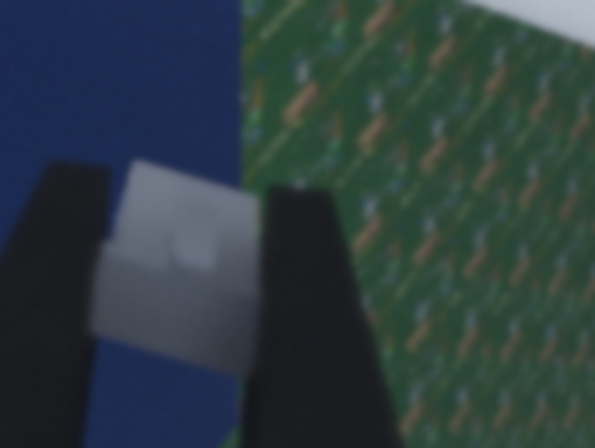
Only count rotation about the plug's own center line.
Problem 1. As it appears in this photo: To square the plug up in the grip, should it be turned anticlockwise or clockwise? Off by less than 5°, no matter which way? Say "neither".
anticlockwise

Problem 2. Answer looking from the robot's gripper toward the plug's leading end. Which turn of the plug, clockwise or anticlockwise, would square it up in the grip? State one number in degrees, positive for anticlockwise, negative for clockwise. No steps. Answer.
11

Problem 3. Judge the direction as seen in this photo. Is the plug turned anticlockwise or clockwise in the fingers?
clockwise
